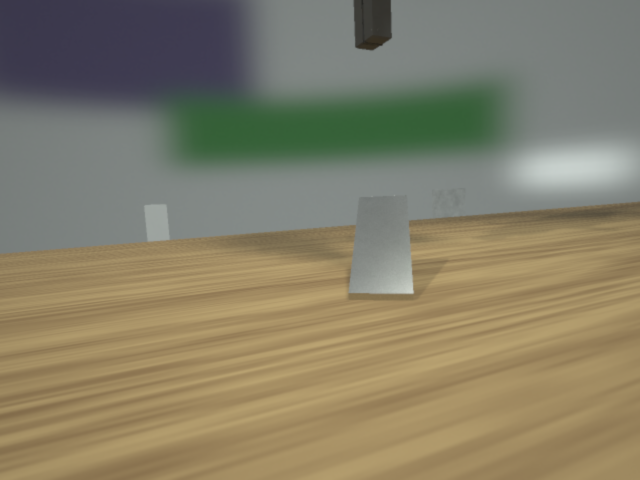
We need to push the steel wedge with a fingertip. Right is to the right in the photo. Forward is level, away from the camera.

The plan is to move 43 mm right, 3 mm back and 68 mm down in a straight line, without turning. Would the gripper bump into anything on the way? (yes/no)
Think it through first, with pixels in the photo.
Path of the gripper's tip: (373, 44) to (449, 158)
Height above the table: 131 mm to 63 mm
Nothing is in the way.
Answer: no
